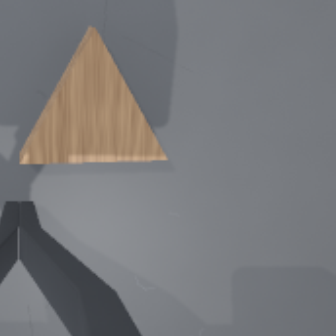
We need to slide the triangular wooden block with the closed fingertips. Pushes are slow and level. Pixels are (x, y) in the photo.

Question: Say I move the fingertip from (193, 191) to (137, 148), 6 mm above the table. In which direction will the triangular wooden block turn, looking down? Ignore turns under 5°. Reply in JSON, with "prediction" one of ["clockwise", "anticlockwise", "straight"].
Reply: {"prediction": "anticlockwise"}
